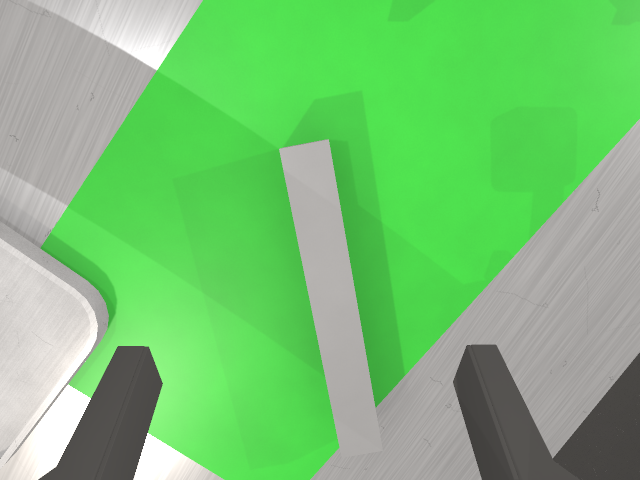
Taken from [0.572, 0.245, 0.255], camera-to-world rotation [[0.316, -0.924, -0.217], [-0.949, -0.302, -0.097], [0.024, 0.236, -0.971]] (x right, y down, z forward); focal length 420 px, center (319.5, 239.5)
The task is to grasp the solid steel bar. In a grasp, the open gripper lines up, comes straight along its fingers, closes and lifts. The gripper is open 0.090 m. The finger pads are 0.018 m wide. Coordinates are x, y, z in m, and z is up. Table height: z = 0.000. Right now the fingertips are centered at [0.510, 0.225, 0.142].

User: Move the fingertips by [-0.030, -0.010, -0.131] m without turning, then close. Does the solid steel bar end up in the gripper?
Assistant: Yes

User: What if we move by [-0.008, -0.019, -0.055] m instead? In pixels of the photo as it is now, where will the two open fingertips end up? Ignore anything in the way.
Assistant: [242, 325] and [449, 325]

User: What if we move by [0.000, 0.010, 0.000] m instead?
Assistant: [121, 355] and [427, 354]

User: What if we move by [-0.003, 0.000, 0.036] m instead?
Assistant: [92, 467] and [510, 463]

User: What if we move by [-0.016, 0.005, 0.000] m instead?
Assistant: [126, 406] and [422, 404]

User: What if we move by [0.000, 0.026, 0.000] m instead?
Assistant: [66, 340] and [376, 339]

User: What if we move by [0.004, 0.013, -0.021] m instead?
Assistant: [143, 310] and [407, 310]

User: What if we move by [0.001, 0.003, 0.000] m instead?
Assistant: [146, 357] and [450, 356]

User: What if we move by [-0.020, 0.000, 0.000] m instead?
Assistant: [141, 421] and [434, 418]
